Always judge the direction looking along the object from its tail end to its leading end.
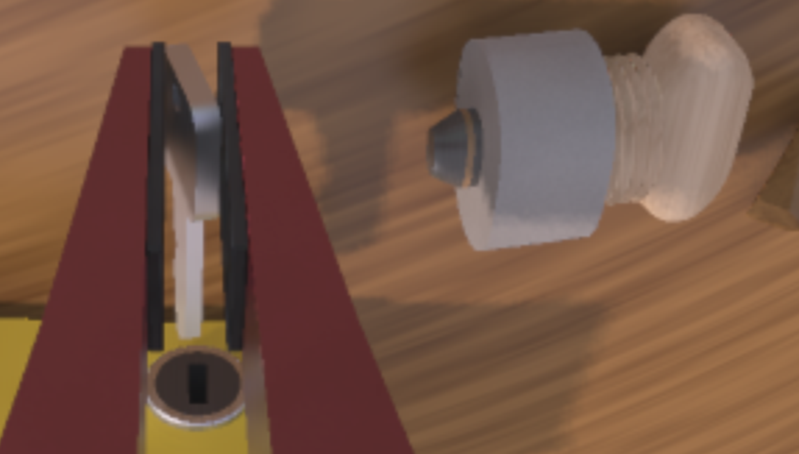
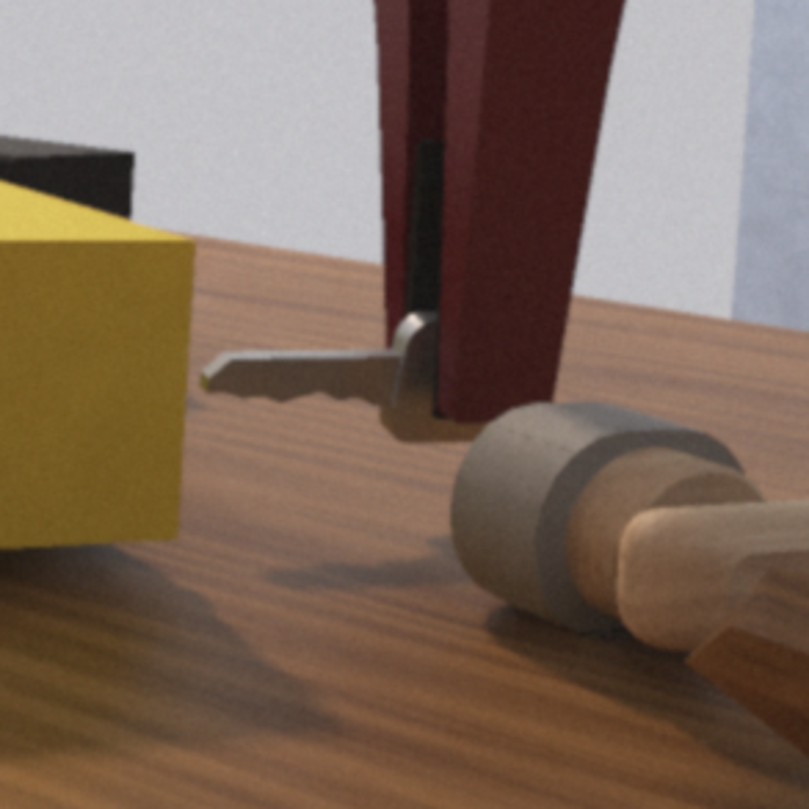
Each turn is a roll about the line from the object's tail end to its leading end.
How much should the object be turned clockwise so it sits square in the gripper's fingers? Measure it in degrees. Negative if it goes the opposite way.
15
